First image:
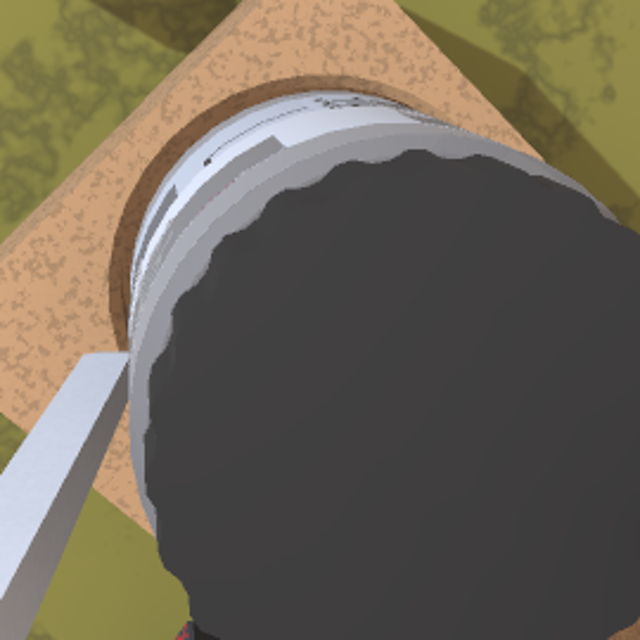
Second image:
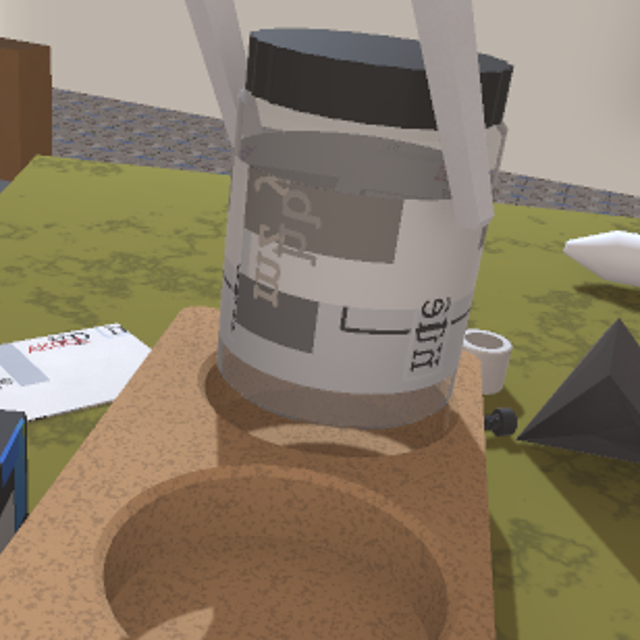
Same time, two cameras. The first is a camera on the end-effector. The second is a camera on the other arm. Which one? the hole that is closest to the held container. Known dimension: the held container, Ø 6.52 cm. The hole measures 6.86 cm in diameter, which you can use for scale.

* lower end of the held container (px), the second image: x=334, y=373
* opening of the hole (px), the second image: x=328, y=387
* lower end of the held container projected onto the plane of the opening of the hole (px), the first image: x=324, y=276
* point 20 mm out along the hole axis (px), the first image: x=343, y=311
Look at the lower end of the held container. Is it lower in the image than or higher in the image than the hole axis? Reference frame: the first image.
higher
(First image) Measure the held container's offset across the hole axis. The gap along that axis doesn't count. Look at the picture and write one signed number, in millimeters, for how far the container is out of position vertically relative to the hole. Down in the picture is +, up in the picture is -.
-1.3 mm
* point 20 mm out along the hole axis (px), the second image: x=338, y=321
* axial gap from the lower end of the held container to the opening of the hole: 3.9 mm
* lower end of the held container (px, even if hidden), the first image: x=327, y=281
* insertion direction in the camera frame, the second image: [-0.11, 0.89, 0.45]
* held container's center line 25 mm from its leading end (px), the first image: x=351, y=316
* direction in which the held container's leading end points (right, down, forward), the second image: [-0.11, 0.89, 0.44]
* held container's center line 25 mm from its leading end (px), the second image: x=346, y=289
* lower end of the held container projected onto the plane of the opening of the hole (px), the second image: x=332, y=386
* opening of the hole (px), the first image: x=324, y=284
